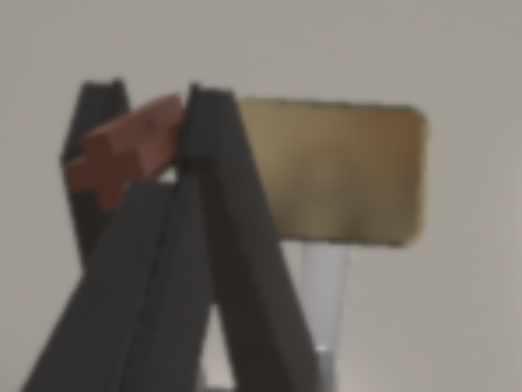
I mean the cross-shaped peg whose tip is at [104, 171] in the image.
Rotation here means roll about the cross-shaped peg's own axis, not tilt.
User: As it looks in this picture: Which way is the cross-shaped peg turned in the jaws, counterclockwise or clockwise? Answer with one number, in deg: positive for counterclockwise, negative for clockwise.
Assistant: +16
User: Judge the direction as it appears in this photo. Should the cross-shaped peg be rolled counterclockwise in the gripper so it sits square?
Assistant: No
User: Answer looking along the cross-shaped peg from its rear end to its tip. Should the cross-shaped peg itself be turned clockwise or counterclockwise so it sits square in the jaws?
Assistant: Counterclockwise
